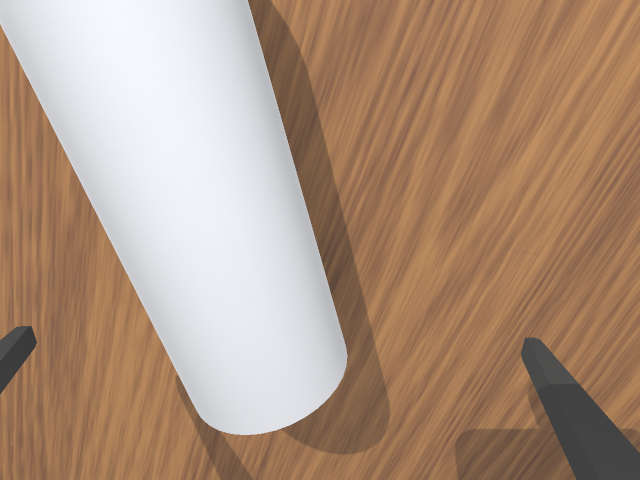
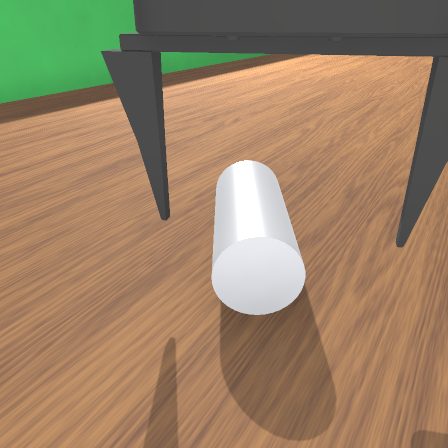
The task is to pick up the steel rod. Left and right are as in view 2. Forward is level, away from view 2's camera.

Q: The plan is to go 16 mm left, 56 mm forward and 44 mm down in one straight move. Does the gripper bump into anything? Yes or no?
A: Yes
